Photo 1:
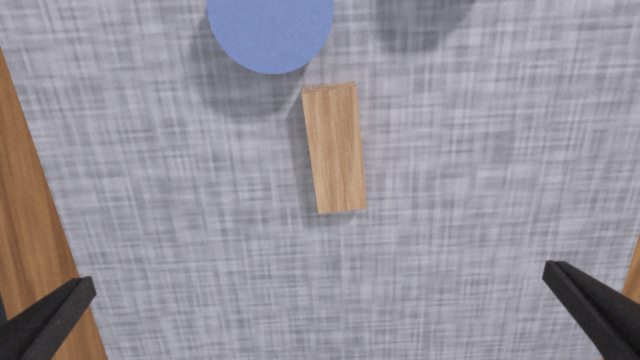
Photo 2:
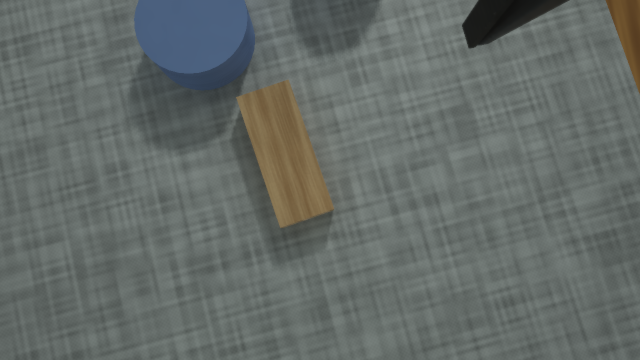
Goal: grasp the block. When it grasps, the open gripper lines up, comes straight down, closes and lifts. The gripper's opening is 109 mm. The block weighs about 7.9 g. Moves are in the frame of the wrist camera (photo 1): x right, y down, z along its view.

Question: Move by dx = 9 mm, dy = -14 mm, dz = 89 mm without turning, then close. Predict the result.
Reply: It's held firmly, and lifts cleanly.
